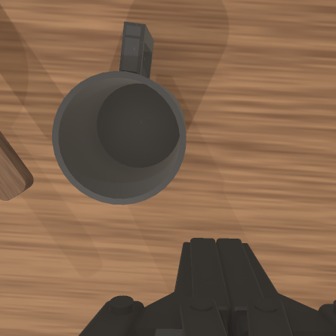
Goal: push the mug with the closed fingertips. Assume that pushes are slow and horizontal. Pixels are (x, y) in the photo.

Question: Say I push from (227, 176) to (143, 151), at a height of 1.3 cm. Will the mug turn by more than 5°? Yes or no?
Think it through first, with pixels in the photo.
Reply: In the photo, it goes mostly left.
The center of mass is at (133, 121). Projected to the push's height, it's at (138, 119).
The push's line passes below the center of mass.
Pushing left, below the center of mass, turns it clockwise.
Answer: Yes
